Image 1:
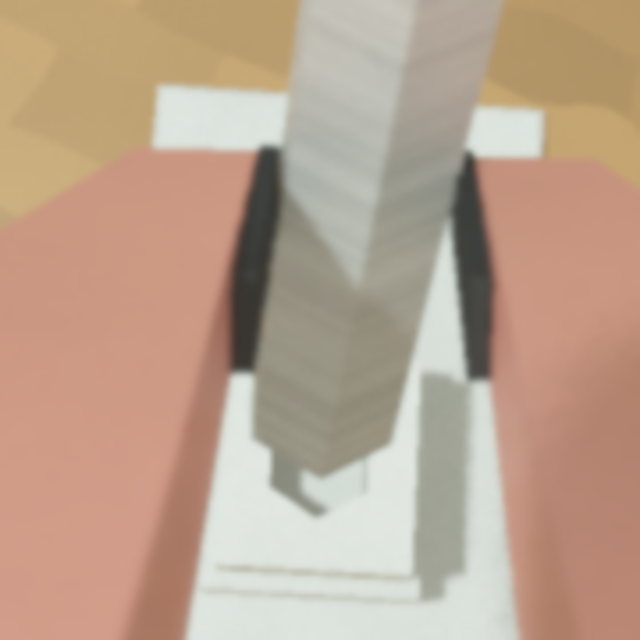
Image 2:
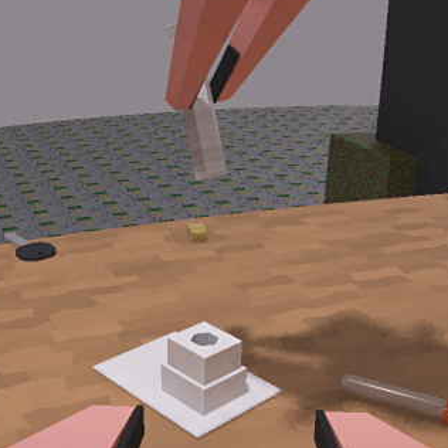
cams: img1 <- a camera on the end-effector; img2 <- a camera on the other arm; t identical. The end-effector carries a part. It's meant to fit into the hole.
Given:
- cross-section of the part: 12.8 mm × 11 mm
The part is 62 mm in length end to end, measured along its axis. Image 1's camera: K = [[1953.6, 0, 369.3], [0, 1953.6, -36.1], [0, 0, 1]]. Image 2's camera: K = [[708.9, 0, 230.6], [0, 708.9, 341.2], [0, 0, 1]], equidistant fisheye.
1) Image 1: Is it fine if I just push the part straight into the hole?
Not yet. Swing the part's back end 3° to the left and 21° toward the bottom of the picture, pivoting on its lower end. Shift the part 0.0022 m to the right and 0.0036 m toward the top of the picture. Then slide it straight in.
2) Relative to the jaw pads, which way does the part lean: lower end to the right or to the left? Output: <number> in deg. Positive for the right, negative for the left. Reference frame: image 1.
-5
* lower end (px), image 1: [320, 406]
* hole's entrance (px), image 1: [319, 460]
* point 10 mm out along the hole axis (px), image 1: [322, 450]
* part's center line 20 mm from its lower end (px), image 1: [346, 269]
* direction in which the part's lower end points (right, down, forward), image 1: [-0.11, 0.66, 0.74]
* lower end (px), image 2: [212, 178]
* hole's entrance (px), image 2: [204, 339]
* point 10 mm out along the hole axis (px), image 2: [205, 318]
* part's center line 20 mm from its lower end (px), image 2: [202, 127]
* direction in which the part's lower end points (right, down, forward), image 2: [0.19, 0.96, 0.22]
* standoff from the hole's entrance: 0.0737 m
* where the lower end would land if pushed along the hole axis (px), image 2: [207, 343]
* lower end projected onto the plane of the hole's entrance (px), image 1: [299, 493]
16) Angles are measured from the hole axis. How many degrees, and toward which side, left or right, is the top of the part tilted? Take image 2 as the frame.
13 degrees, left
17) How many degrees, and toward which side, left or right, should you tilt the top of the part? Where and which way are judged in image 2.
13 degrees, right
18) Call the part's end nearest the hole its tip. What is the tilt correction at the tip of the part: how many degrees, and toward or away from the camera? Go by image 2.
17° away from the camera
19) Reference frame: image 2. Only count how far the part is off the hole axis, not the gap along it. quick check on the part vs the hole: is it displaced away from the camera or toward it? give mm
toward the camera, 4.1 mm
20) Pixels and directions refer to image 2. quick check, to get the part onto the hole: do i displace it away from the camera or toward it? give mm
away from the camera, 4.1 mm
